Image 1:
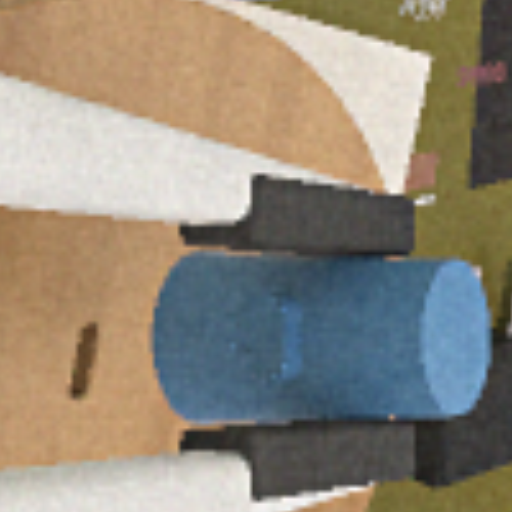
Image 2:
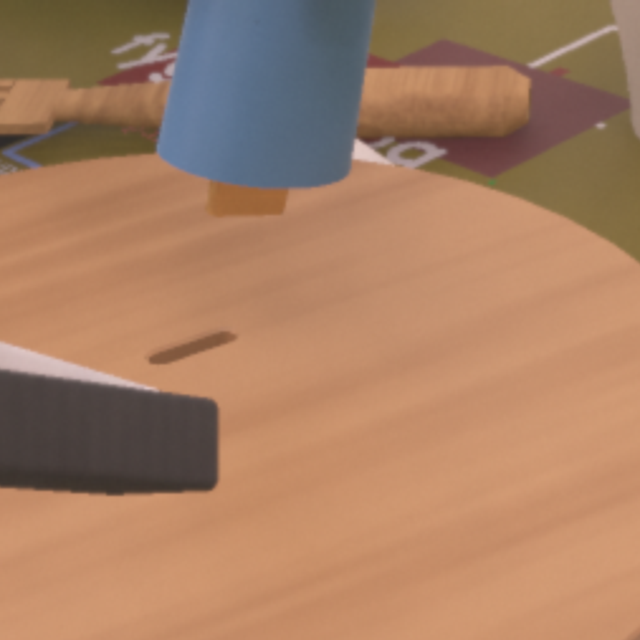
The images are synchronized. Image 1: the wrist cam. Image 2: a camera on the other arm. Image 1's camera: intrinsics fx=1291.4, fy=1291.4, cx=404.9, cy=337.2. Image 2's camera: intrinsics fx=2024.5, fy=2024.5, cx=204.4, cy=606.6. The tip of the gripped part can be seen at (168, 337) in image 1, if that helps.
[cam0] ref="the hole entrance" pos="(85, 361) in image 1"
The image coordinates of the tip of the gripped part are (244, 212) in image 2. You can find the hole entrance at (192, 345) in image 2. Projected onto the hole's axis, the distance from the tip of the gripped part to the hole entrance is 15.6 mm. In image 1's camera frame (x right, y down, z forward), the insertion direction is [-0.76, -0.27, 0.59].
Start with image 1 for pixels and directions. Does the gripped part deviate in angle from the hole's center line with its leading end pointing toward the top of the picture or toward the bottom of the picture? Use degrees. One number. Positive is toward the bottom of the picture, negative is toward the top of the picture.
15.4

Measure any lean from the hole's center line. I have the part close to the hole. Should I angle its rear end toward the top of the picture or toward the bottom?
Bottom
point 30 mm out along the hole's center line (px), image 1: (220, 423)
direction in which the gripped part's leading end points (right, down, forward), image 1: [-0.81, 0.00, 0.59]
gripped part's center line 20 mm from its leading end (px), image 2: (275, 45)
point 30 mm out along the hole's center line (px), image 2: (166, 114)
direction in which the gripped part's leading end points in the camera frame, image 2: [-0.16, 0.84, 0.52]
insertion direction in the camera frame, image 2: [0.09, 0.79, 0.61]
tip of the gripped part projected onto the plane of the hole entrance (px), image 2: (254, 328)
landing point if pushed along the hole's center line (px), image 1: (99, 309)

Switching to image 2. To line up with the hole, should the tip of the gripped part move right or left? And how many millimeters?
left, 8 mm
